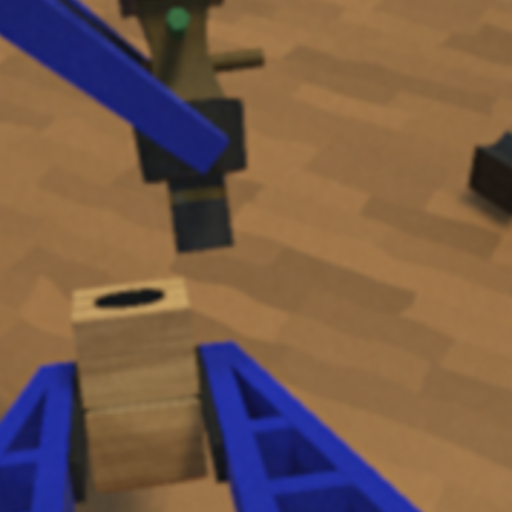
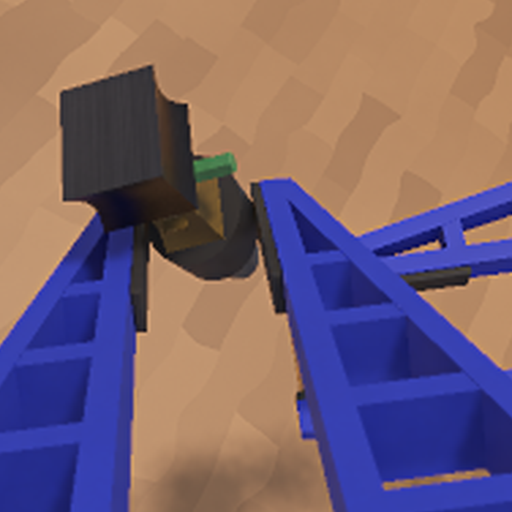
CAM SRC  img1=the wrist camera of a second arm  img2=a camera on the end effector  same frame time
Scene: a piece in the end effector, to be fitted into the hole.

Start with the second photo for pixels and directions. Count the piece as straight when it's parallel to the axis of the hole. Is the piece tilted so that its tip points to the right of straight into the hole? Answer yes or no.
yes
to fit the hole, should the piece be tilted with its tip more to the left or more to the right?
left
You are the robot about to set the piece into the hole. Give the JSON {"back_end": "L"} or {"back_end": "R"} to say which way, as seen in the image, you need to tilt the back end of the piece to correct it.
{"back_end": "R"}
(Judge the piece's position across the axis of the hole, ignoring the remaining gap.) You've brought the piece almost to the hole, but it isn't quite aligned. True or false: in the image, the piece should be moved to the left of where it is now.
False
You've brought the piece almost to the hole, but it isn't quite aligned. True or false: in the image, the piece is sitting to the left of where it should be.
True
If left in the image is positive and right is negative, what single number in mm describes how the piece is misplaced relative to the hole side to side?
+15 mm
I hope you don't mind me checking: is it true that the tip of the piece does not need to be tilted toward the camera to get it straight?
No
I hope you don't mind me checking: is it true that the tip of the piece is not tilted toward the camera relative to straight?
Yes
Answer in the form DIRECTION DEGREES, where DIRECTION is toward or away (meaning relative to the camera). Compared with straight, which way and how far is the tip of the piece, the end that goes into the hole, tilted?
away 4
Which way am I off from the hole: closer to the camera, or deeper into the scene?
Deeper into the scene.
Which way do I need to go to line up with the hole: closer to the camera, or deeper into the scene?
Closer to the camera.
